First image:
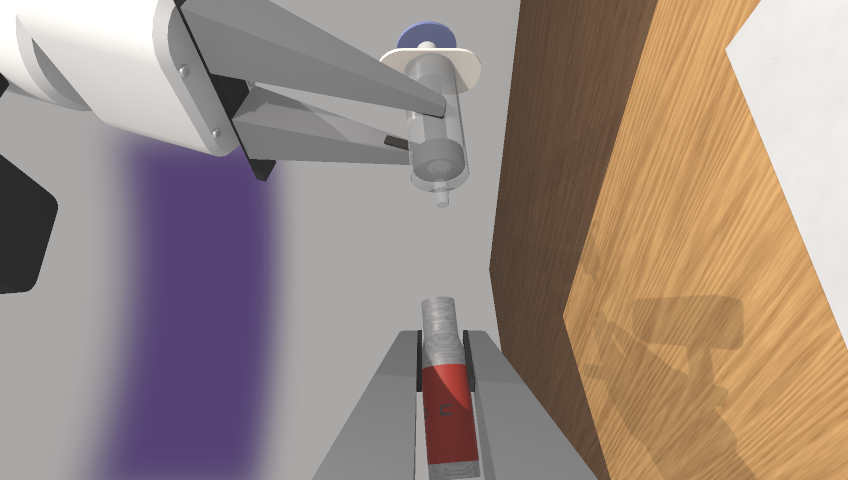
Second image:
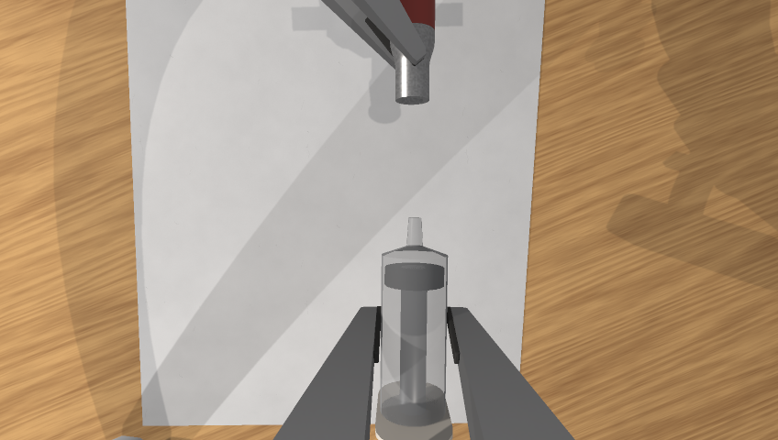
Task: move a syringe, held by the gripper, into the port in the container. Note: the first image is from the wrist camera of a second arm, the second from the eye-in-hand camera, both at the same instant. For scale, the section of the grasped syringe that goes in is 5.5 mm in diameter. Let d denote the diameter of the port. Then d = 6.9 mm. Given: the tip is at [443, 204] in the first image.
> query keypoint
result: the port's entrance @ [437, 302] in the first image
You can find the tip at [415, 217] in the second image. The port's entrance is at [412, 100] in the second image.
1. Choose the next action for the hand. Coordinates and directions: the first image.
Shift the syringe 5 mm left and 2 mm toward the camera. Then slide it straight in.
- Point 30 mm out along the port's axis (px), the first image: [430, 222]
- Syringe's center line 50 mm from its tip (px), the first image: [432, 102]
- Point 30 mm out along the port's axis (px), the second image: [412, 193]
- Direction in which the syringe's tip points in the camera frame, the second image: [0.01, -1.00, -0.04]
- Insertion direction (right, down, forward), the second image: [0.00, -1.00, -0.04]
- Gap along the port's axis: 38 mm
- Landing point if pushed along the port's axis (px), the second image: [415, 104]
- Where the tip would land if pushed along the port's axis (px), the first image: [454, 302]
